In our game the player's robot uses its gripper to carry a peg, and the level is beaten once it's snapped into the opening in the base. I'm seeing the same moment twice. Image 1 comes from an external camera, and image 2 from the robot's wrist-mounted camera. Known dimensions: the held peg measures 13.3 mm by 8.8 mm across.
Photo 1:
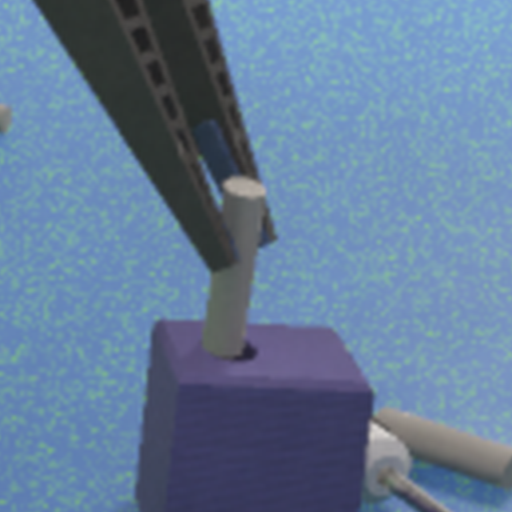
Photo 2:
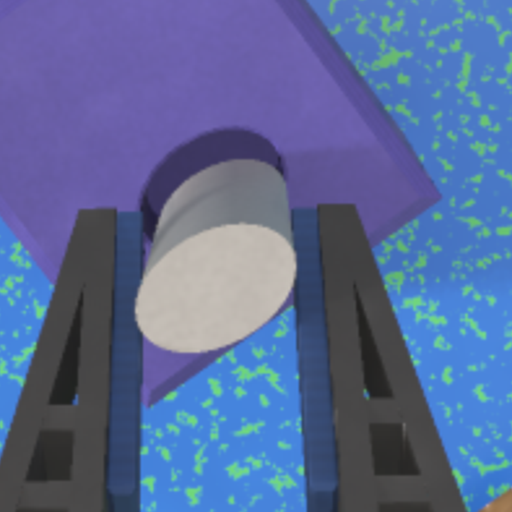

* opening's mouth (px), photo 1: (230, 348)
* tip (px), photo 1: (221, 346)
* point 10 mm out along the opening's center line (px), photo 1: (236, 303)
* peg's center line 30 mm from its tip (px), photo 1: (241, 211)
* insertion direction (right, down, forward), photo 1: [-0.07, 0.96, 0.28]
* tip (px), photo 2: (222, 211)
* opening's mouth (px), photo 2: (211, 194)
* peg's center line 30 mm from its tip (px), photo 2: (216, 274)
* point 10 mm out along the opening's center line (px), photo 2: (210, 214)
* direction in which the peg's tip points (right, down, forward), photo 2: [0.04, -0.11, 0.99]
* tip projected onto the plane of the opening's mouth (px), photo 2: (222, 210)
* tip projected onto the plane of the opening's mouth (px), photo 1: (221, 347)

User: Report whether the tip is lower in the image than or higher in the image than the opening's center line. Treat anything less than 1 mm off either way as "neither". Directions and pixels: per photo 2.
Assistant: lower

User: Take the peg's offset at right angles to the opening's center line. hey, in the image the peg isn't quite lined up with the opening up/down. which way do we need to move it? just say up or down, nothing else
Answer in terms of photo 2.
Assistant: up

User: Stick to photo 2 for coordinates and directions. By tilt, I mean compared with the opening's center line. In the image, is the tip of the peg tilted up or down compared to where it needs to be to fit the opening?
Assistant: down

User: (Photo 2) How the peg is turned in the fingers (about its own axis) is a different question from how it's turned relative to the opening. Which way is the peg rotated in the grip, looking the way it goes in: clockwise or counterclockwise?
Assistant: counterclockwise

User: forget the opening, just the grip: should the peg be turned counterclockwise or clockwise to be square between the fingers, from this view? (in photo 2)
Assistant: clockwise

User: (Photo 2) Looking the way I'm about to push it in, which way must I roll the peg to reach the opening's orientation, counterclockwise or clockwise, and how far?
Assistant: Counterclockwise, 6.8°.

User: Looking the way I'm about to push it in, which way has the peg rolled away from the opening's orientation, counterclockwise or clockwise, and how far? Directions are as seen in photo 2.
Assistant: Clockwise, 6.8°.

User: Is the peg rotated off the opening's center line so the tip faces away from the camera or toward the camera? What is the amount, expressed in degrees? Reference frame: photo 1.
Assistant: away, 0.1 deg

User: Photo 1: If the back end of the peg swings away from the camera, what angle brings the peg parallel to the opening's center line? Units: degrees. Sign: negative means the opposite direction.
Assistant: 0.1
